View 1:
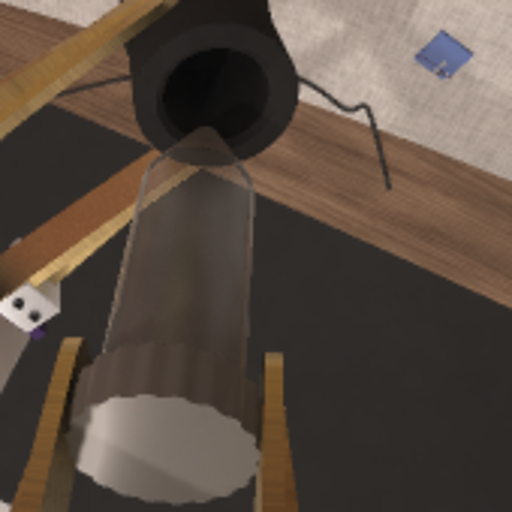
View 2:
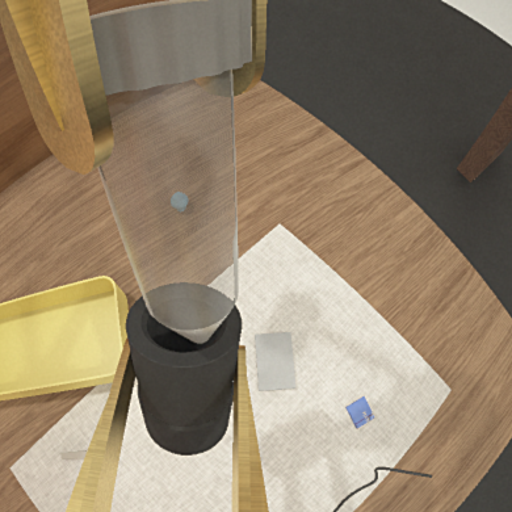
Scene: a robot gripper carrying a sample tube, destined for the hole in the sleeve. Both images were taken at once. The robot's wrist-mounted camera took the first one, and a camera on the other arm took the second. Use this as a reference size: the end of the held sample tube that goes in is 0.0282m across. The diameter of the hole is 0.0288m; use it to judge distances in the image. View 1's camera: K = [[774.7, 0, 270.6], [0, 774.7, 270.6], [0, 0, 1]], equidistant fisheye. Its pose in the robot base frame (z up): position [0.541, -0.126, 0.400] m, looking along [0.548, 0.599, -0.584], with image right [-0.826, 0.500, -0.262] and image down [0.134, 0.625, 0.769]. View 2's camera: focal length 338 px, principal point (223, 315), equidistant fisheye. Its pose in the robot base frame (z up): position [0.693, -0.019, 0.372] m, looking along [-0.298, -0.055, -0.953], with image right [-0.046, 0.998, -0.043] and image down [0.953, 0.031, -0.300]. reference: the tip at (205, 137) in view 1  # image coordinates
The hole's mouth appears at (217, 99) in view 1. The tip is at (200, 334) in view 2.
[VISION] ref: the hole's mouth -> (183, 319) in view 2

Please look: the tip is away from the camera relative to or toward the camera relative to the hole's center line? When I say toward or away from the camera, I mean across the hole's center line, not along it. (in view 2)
Toward

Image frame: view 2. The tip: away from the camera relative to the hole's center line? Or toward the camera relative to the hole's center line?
Toward

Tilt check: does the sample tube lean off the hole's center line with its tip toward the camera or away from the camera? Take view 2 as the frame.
Away

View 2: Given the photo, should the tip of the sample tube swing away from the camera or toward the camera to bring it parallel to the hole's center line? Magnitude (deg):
Toward, 10 degrees
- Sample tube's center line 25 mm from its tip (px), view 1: (197, 192)
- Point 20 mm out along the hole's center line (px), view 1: (229, 139)
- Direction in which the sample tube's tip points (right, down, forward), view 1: [0.02, -0.68, 0.73]
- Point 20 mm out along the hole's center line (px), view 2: (183, 278)
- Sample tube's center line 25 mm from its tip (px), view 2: (191, 290)
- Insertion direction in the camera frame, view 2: [-0.07, 0.70, 0.71]
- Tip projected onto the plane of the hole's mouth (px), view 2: (200, 338)
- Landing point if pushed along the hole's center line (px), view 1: (205, 133)

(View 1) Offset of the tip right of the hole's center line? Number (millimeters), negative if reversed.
-5.6
